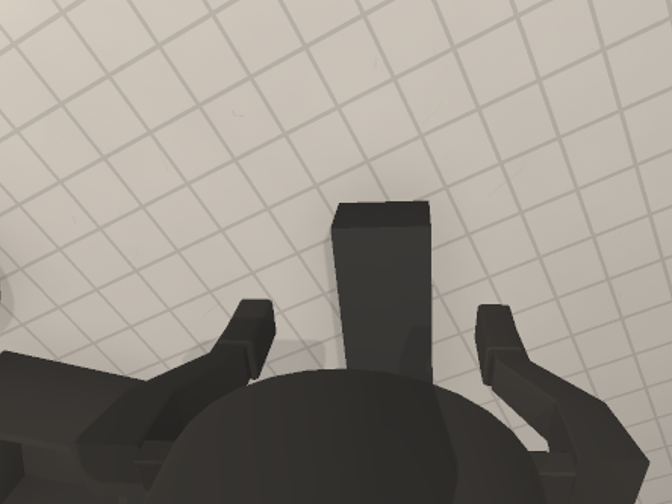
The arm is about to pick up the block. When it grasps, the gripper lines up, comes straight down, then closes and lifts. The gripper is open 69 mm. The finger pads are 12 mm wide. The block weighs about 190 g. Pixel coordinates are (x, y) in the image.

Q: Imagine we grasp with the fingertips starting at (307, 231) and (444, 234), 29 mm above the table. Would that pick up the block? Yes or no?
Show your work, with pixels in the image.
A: Way in: clear.
The fingers overlap it by 4 mm from their tips.
Width at the pads: 49 mm
Once gripped, the pads press on it head-on.
Weight: about 190 g
Center of mass: (388, 319), 64 mm horizontally from the middle of where it's gripped
The pads can hold that.
Answer: Yes
